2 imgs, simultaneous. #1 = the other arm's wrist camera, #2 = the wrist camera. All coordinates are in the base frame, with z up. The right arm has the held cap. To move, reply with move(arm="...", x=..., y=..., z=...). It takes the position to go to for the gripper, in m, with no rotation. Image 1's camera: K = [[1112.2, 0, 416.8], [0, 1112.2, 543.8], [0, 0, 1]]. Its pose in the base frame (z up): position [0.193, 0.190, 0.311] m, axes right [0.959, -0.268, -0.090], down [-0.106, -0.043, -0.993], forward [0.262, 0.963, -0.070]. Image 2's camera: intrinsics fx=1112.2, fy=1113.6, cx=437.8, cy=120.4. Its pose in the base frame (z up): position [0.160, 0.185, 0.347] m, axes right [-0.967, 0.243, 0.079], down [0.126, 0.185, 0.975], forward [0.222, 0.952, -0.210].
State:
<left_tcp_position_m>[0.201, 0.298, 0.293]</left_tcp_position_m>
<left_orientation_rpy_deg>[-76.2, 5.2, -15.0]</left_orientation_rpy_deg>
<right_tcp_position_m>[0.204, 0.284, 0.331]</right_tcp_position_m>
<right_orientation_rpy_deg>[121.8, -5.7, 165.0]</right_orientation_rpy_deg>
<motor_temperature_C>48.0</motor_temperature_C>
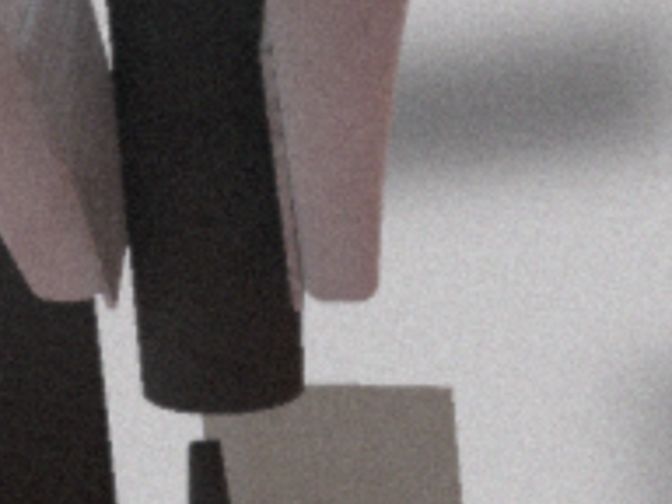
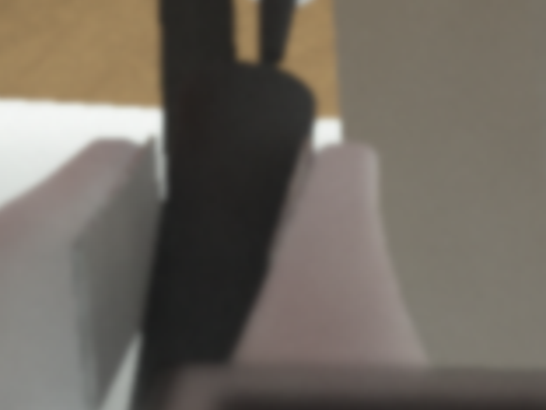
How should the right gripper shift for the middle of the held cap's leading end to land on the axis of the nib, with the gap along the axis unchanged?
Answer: move(arm="right", x=0.202, y=0.284, z=0.331)
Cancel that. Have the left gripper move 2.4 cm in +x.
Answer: move(arm="left", x=0.225, y=0.298, z=0.293)
